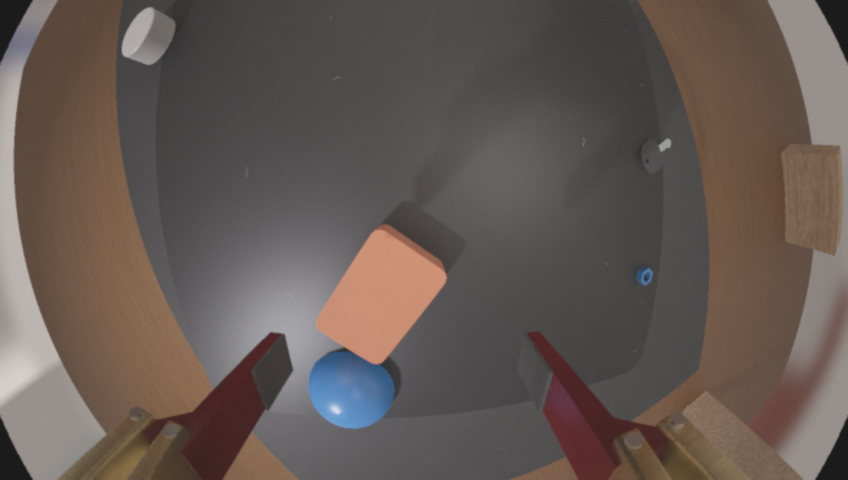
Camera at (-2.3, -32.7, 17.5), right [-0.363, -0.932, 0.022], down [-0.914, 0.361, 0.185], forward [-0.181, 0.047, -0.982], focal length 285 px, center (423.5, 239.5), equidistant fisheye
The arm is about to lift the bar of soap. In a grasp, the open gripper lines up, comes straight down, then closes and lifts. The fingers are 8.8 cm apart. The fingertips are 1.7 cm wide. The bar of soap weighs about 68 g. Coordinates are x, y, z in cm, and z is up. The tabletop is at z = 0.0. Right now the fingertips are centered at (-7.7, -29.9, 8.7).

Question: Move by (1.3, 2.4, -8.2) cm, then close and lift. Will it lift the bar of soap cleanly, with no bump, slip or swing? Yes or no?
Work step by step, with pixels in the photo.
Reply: Open fingertips: (300, 277) and (434, 278)
Their height above the table: 0.6 cm
Way in: a finger hits the bar of soap at (438, 273).
Answer: No

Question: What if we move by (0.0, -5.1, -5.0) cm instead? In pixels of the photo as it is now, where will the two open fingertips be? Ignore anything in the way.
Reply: (412, 271) and (571, 266)

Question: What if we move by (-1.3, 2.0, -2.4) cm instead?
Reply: (290, 357) and (469, 361)

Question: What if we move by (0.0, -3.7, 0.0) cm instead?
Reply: (373, 327) and (601, 312)

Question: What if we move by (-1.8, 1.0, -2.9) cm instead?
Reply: (313, 355) and (490, 356)
